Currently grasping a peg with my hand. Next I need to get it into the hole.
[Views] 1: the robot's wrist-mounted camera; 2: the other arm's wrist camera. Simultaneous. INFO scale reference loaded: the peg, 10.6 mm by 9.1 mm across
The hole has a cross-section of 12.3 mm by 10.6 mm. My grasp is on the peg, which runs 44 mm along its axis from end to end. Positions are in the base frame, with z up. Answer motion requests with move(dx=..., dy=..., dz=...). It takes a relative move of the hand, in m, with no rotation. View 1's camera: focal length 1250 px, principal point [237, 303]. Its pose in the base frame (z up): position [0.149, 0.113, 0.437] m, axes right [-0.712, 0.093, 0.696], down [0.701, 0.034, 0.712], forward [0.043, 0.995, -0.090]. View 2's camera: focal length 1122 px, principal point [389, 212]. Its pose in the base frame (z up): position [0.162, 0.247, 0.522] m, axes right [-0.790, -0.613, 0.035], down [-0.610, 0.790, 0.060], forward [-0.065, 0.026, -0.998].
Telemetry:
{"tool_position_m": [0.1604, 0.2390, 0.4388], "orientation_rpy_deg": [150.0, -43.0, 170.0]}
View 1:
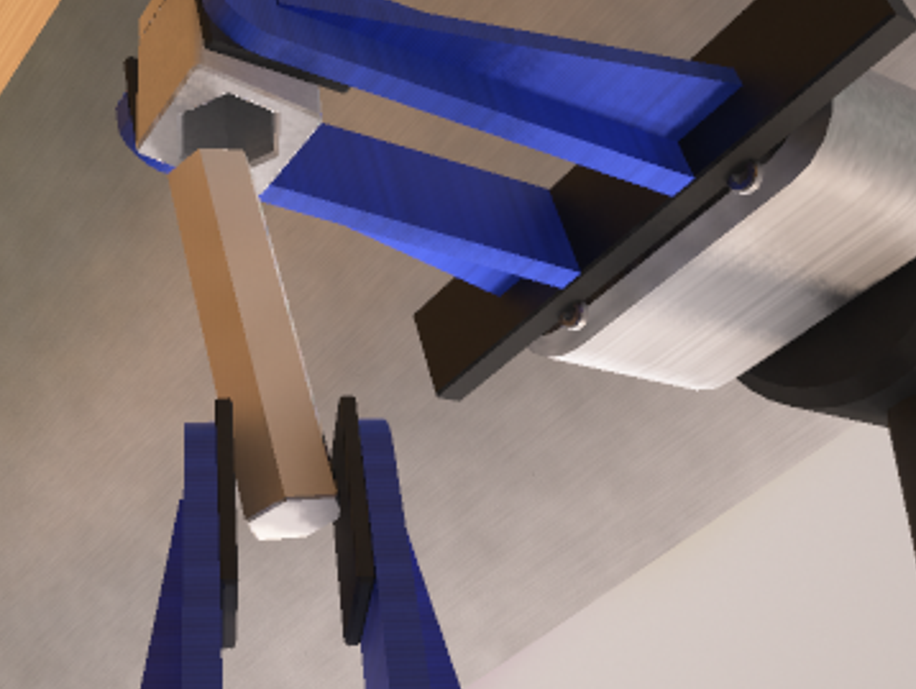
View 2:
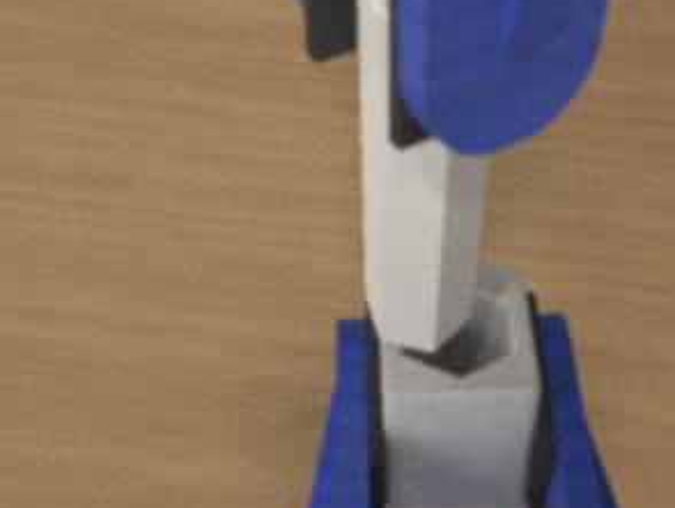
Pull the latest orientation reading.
[150.0, -43.0, 170.0]
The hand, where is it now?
[0.1604, 0.2390, 0.4388]
